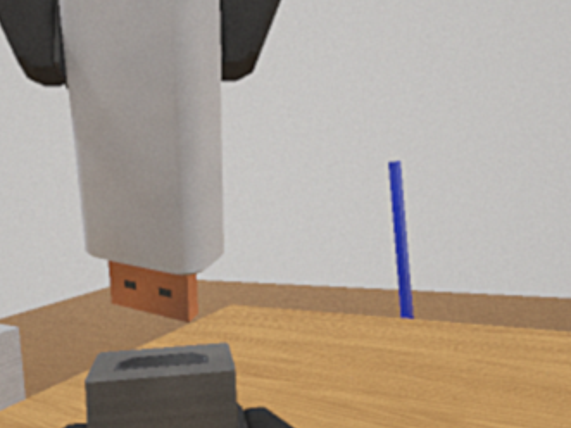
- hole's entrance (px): [162, 360]
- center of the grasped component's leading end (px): [157, 307]
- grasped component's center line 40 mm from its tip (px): [140, 36]
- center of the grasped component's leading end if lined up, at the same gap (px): [159, 297]
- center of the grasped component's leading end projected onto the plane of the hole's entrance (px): [160, 375]

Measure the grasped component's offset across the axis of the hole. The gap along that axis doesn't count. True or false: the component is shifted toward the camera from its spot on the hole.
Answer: True

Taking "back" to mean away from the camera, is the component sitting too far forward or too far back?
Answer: too far forward

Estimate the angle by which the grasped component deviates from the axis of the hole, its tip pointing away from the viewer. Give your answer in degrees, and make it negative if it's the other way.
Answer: +15.7

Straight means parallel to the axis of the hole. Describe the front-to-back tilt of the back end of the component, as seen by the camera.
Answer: Leaning toward the camera

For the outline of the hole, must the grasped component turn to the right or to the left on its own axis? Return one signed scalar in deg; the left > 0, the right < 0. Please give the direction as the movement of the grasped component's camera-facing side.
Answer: -31.0
